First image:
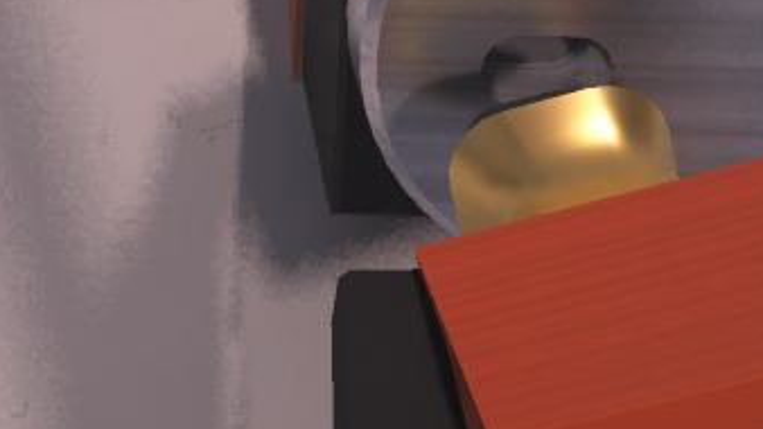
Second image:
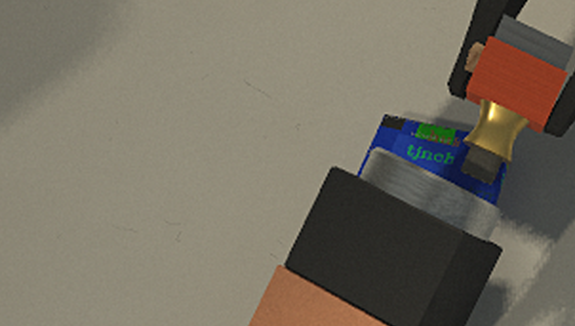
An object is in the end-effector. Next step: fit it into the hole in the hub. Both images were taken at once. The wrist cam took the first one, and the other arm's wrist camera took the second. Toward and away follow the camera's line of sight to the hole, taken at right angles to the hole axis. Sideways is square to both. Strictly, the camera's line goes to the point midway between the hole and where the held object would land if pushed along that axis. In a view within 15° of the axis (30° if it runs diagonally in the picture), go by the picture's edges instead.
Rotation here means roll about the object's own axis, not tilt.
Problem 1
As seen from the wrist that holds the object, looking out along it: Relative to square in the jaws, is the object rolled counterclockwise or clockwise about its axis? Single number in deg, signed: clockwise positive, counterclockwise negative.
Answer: -17
